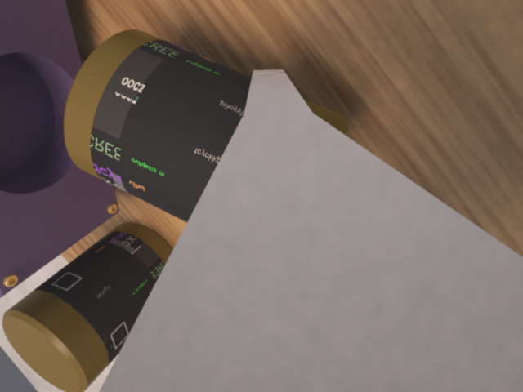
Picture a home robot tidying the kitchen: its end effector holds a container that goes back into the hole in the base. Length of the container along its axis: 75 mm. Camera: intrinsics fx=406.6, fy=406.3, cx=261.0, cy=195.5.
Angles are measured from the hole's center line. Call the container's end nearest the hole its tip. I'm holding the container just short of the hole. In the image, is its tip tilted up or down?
Up

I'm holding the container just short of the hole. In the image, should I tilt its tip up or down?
Down

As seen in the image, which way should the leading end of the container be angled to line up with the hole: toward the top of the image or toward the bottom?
bottom

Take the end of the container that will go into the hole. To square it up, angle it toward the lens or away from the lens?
Away from the lens

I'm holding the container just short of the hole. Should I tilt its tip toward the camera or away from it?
Away from the camera.

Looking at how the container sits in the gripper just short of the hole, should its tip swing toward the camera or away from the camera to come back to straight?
Its tip should swing 11.9° away from the camera.

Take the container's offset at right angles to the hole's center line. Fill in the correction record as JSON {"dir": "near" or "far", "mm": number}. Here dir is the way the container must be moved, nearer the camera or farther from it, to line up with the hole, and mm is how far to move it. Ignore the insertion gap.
{"dir": "near", "mm": 2}

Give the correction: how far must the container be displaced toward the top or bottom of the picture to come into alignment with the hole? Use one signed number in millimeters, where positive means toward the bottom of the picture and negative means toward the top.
+14 mm
